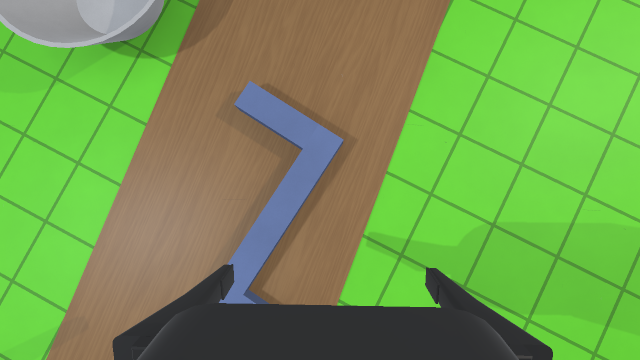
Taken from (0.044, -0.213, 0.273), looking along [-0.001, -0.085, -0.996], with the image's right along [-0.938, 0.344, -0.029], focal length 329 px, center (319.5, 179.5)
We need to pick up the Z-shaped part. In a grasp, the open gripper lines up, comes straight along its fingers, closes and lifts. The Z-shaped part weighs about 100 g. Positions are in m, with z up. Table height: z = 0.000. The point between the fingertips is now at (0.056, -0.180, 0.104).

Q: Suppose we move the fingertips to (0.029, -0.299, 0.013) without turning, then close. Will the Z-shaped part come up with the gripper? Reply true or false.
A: false

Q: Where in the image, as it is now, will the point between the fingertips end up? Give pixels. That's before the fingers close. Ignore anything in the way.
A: (310, 99)

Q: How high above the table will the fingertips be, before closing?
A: 0.013 m

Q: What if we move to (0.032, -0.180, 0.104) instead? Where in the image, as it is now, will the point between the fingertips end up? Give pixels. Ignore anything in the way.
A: (373, 258)

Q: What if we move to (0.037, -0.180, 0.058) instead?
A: (356, 249)
